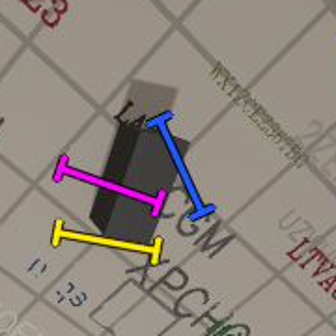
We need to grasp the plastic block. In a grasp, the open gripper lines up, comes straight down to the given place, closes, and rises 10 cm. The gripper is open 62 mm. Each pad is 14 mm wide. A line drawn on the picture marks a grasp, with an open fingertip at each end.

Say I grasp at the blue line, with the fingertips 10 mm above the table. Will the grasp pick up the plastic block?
No
